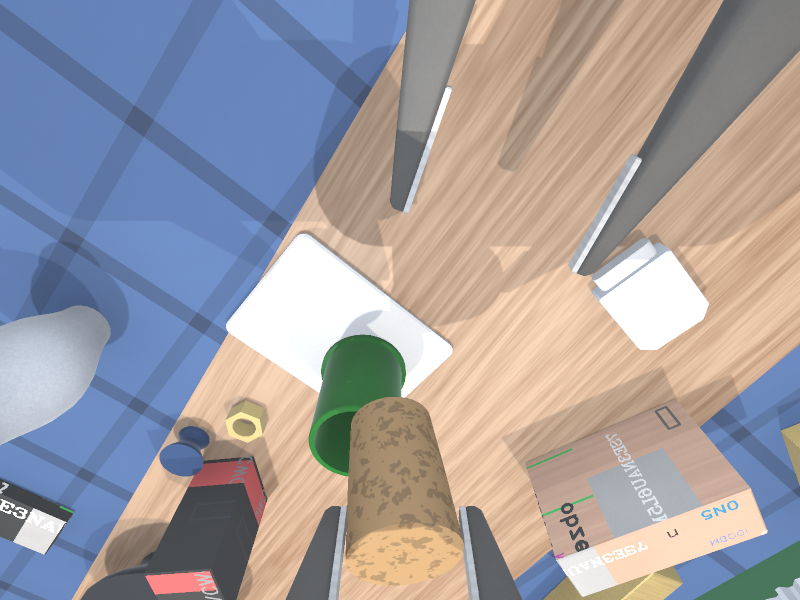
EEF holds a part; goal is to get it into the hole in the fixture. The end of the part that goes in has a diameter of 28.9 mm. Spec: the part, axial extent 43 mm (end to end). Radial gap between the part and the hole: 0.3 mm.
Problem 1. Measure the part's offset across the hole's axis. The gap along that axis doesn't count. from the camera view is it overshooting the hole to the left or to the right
to the right

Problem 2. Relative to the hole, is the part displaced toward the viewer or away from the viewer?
Toward the viewer

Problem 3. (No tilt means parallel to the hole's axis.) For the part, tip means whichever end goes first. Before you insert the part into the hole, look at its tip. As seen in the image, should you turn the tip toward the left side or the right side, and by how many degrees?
The right side, 7 degrees

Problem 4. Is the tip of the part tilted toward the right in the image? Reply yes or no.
no

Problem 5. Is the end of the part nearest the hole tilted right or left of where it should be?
left

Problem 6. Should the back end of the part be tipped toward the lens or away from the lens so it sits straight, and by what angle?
Toward the lens, 8°

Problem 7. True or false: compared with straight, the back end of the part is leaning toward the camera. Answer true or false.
false

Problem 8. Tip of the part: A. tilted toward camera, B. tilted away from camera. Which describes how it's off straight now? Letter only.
A
